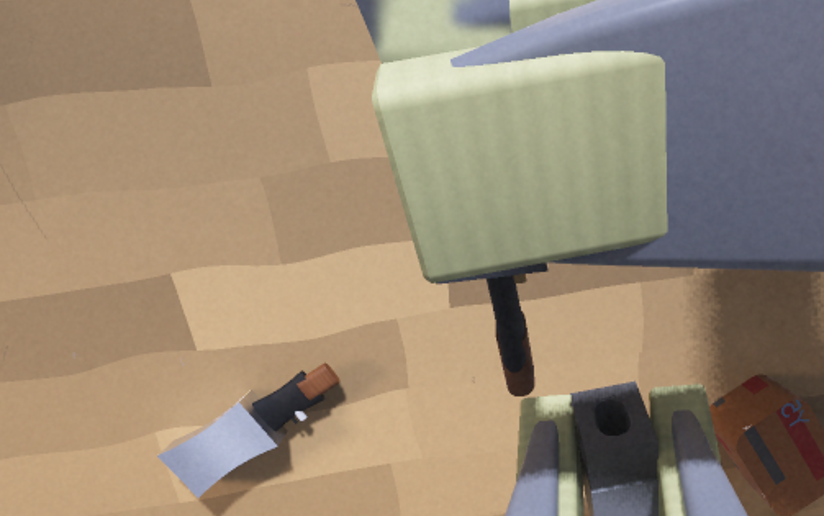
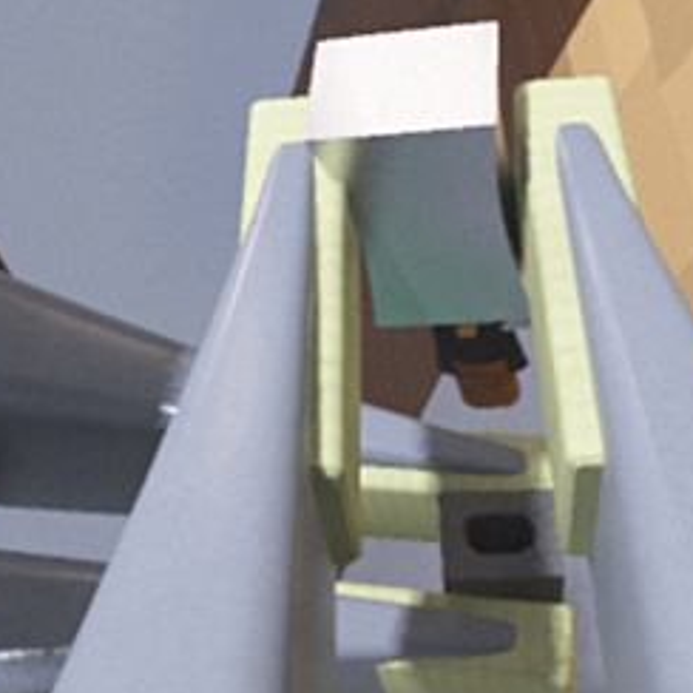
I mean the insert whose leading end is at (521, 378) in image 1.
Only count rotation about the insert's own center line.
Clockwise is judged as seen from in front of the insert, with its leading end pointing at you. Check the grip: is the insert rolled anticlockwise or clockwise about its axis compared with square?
Anticlockwise

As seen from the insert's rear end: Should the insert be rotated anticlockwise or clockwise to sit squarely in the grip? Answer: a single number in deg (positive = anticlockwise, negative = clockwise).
5.6

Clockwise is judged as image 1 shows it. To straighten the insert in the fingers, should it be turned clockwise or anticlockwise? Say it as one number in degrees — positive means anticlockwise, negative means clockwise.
5.6
